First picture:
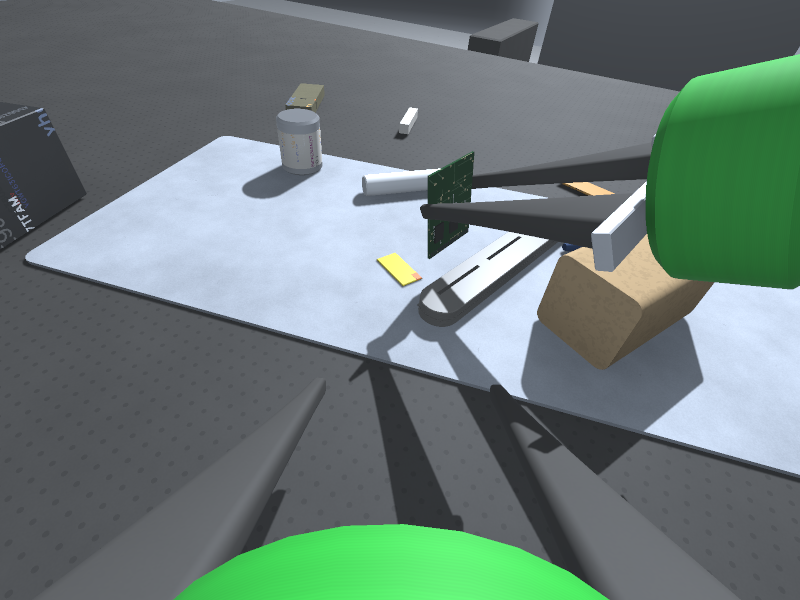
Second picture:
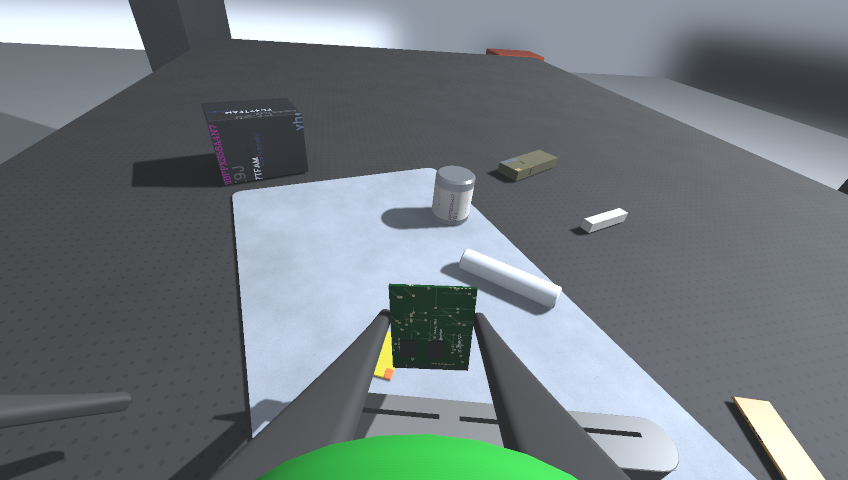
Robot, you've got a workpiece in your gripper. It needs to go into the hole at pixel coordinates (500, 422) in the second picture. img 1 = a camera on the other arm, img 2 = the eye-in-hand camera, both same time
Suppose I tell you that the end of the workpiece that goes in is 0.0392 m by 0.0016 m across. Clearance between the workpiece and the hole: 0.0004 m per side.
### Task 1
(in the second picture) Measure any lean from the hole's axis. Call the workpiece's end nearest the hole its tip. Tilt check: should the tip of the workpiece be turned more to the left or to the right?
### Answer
left
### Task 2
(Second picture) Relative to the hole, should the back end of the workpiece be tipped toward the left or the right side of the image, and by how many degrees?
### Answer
Toward the right side, 6 degrees
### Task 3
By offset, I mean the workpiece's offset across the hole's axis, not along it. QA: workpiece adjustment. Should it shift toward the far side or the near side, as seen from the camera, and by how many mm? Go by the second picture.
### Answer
Near side, 9.8 mm
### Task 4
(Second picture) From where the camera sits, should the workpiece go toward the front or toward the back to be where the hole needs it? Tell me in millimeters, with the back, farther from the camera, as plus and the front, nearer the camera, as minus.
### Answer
-9.8 mm
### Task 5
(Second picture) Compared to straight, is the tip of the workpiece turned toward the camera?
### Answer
Yes
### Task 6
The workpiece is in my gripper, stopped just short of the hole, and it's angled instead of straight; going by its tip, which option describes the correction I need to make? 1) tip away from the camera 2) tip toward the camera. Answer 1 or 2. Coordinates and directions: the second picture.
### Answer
1
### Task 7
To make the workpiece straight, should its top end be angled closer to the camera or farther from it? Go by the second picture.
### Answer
It should be angled closer to the camera.
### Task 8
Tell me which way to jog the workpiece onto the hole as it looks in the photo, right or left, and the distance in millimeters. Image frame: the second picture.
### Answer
Right, 40.5 millimeters
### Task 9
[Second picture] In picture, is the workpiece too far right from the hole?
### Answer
No
